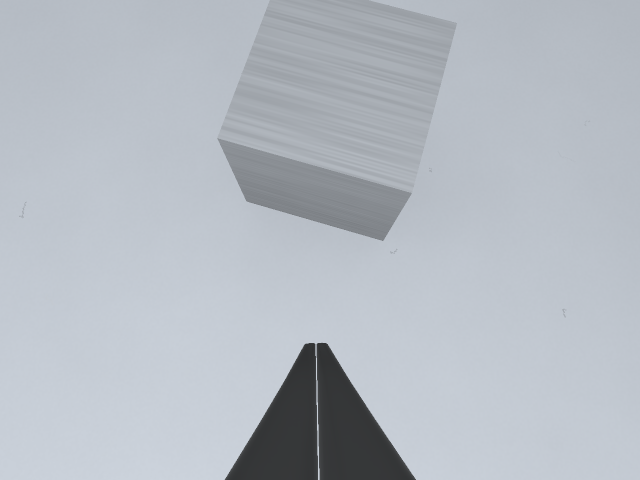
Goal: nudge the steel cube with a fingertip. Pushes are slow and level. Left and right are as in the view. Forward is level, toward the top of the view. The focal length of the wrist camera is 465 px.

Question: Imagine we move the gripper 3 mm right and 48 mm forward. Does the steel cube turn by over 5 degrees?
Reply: No
